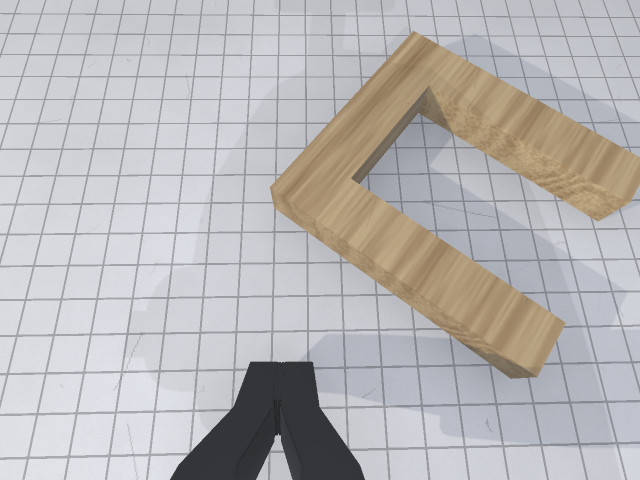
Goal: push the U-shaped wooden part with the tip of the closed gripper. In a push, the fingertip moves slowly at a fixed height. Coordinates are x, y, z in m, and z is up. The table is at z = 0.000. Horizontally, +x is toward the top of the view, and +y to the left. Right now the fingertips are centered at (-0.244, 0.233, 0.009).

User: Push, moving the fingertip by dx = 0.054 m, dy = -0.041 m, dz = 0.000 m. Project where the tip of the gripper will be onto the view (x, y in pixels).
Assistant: (386, 237)

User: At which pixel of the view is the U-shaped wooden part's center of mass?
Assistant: (437, 174)

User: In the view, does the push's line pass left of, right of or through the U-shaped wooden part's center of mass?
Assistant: Through it

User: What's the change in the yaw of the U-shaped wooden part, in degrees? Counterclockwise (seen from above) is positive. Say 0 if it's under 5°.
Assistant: 0
